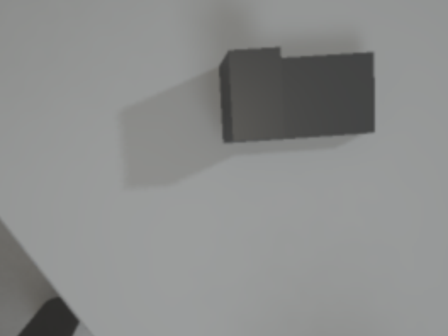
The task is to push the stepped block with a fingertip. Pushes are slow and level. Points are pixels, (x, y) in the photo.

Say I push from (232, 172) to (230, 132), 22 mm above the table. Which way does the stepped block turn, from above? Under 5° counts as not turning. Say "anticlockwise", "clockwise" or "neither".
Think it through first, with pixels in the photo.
In the photo, it goes mostly up.
The center of mass is at (280, 98).
The push's line passes left of the center of mass.
Pushing up, left of the center of mass, turns it clockwise.
Answer: clockwise
